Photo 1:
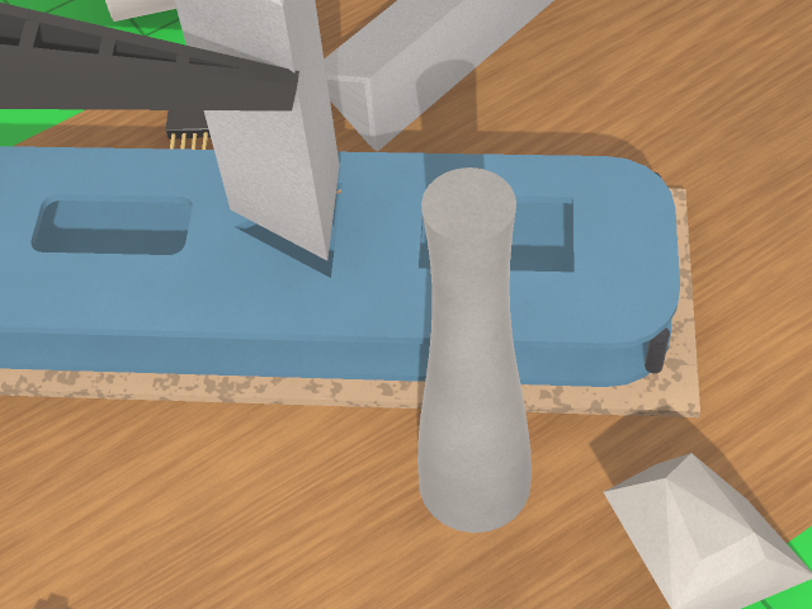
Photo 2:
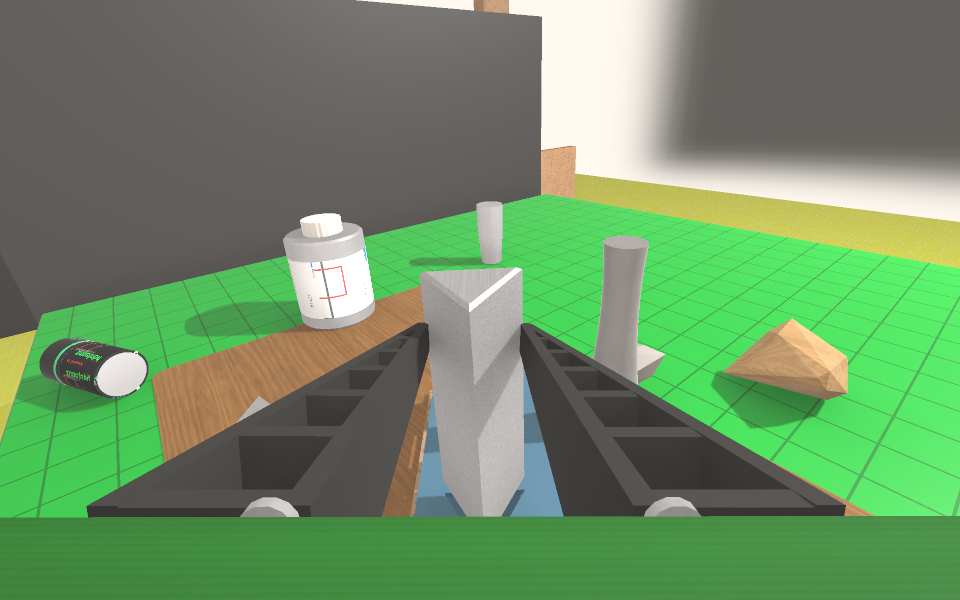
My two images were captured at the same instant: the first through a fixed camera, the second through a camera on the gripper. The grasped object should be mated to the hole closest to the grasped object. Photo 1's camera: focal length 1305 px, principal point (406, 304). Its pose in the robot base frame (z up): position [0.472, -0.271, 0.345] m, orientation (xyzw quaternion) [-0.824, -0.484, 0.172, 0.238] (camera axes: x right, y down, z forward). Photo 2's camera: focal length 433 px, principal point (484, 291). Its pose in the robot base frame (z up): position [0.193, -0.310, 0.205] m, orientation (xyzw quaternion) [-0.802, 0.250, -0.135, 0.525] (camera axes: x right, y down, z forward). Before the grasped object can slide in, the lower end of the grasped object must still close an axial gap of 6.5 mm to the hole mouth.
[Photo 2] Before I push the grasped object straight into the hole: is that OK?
Yes. It's lined up and straight, so guide it straight in.
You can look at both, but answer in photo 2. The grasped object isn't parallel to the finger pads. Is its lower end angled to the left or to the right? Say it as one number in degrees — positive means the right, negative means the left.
+4
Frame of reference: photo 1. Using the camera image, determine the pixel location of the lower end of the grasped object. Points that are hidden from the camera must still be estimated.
(299, 213)
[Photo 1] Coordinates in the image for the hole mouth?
(302, 228)
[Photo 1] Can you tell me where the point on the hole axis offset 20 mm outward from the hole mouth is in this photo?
(293, 182)
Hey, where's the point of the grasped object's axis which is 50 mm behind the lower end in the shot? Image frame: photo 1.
(275, 88)
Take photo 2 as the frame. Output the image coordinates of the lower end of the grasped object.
(484, 500)
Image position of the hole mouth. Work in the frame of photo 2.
(485, 511)
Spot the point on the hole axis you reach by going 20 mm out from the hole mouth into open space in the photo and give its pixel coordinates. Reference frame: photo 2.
(482, 475)
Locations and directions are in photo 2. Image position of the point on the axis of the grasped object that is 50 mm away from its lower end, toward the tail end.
(477, 397)
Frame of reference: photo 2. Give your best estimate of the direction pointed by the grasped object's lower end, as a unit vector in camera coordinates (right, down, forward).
[0.05, 0.91, 0.41]
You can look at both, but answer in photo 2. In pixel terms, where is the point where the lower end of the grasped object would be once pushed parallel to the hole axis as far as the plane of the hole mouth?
(485, 511)
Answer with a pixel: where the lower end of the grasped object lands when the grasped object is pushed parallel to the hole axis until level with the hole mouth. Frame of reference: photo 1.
(302, 228)
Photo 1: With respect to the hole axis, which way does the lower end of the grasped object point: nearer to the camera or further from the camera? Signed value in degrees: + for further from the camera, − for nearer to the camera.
0
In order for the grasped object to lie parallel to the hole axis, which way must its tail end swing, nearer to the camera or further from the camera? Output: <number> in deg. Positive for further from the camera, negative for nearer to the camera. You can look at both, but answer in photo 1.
0
